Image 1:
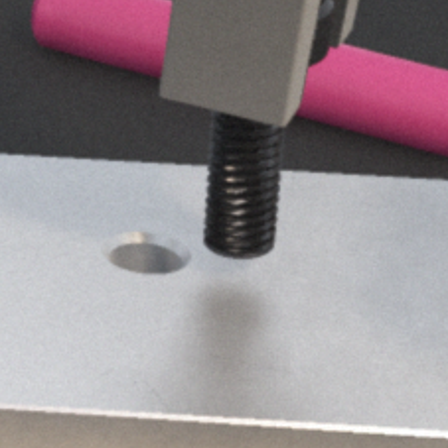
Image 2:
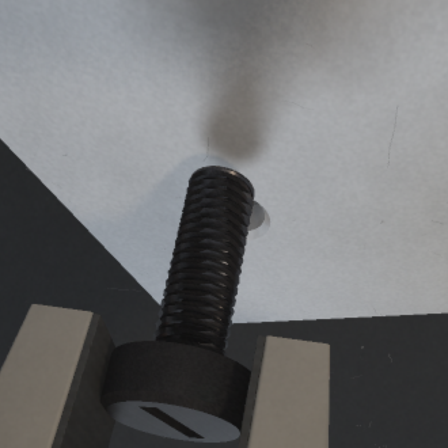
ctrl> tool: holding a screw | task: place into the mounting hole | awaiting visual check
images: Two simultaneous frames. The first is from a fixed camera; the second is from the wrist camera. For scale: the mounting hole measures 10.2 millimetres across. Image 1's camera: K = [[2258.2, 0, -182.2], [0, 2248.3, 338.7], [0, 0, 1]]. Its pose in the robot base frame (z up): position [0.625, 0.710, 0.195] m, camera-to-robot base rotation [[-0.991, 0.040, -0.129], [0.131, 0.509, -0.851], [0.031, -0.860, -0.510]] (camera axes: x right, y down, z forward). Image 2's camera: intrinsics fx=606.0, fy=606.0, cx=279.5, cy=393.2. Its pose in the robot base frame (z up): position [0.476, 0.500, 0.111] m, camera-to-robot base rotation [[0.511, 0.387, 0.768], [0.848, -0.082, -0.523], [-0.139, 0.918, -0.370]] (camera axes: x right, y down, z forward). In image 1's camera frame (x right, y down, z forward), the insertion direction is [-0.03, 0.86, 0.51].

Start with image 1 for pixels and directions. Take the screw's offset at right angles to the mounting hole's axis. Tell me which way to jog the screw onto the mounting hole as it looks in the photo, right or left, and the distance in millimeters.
Left, 12.3 millimeters
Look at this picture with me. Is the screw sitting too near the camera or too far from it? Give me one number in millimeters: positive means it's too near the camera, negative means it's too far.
+2.6 mm
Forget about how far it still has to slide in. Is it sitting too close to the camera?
Yes
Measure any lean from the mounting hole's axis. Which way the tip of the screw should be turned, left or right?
It should be turned to the left.
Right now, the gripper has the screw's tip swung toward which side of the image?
Right
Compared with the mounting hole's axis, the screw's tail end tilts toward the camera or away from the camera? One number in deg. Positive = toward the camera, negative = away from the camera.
-0.7
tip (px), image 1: (238,244)
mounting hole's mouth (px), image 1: (146,252)
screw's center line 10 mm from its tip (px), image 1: (243,178)
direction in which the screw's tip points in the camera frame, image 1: [0.02, 0.87, 0.49]
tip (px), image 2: (222,186)
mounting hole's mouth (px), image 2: (233,217)
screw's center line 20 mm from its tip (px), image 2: (197,309)
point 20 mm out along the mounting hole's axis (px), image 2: (212,322)
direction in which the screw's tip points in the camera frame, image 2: [0.14, -0.94, 0.32]
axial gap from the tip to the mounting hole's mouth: 4.4 mm
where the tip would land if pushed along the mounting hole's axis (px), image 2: (227,163)
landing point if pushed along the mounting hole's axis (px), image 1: (234,272)
